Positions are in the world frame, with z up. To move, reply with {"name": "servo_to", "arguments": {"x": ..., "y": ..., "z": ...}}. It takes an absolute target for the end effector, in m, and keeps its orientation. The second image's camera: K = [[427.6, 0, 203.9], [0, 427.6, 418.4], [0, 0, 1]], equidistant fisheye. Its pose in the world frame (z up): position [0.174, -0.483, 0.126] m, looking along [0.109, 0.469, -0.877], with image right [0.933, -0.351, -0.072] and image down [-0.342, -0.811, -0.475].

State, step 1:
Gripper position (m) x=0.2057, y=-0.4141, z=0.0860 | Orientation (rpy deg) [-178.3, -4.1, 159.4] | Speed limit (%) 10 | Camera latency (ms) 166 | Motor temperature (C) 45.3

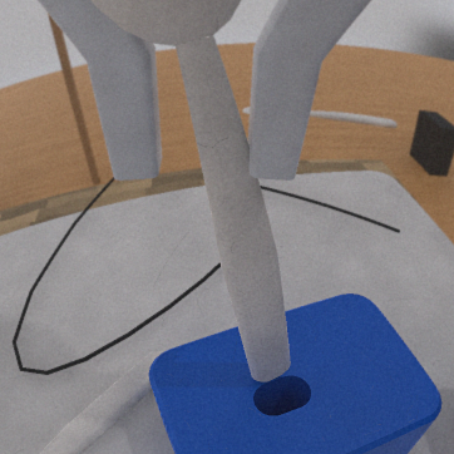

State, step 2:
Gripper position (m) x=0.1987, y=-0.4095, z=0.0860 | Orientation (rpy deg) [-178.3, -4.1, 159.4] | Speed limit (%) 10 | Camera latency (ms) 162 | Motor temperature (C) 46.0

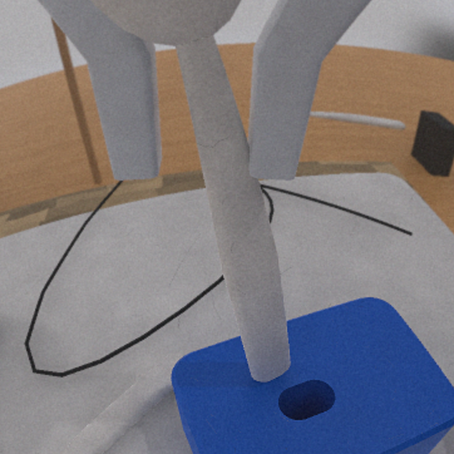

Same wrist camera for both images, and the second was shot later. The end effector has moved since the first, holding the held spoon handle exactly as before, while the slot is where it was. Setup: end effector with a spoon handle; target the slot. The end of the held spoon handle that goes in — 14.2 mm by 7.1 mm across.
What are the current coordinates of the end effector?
x=0.1987, y=-0.4095, z=0.0860
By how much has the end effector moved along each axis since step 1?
x=-0.0070, y=0.0046, z=0.0000
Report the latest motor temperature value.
46.0 C
